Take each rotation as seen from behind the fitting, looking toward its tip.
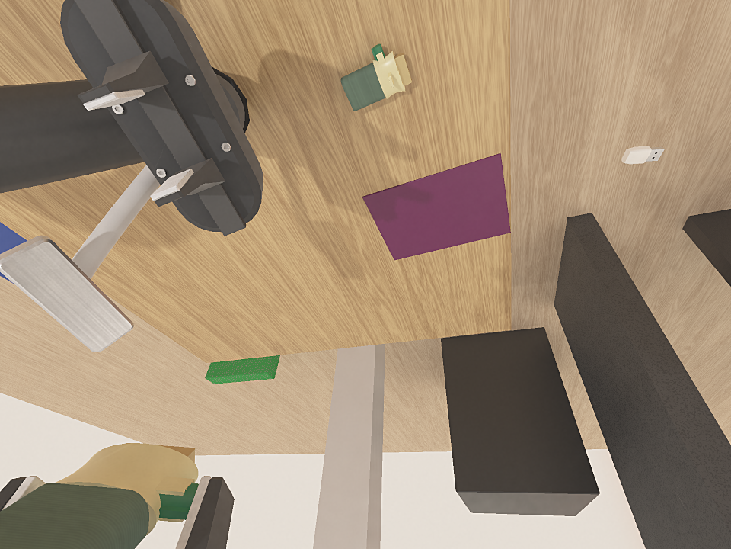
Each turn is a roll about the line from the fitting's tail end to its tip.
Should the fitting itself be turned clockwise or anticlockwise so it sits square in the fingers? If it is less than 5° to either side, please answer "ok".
ok
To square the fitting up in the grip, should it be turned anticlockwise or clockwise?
anticlockwise
